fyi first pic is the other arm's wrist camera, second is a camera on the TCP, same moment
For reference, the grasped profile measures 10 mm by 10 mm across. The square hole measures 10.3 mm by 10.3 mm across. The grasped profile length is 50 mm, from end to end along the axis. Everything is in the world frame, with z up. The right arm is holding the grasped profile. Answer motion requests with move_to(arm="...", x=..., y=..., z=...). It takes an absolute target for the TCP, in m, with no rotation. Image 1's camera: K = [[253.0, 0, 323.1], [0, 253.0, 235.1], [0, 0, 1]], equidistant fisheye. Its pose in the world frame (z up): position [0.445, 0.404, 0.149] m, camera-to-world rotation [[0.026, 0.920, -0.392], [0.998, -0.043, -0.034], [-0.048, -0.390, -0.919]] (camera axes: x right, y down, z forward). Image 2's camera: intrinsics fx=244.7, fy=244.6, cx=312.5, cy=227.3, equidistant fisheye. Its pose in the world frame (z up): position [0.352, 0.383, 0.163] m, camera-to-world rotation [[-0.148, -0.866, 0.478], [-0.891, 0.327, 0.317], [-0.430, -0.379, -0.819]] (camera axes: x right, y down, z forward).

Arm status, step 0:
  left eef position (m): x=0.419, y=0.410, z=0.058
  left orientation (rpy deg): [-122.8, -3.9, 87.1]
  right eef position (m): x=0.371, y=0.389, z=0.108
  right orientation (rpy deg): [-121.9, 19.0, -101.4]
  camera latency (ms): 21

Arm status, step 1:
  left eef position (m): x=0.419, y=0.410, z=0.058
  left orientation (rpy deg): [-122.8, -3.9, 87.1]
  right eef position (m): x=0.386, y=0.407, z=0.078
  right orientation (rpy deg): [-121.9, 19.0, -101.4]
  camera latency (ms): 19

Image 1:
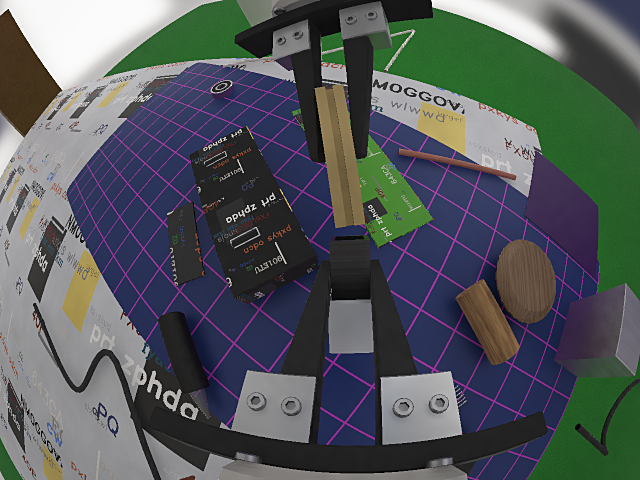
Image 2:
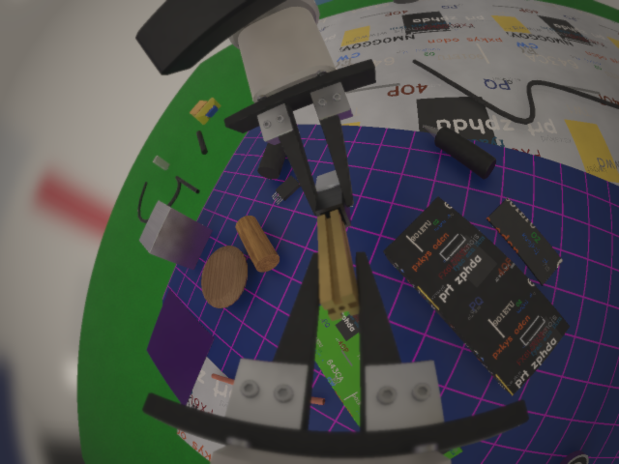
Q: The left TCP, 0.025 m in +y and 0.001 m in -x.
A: move_to(arm="left", x=0.418, y=0.435, z=0.058)
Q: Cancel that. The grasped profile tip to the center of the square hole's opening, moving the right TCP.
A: move_to(arm="right", x=0.389, y=0.407, z=0.074)
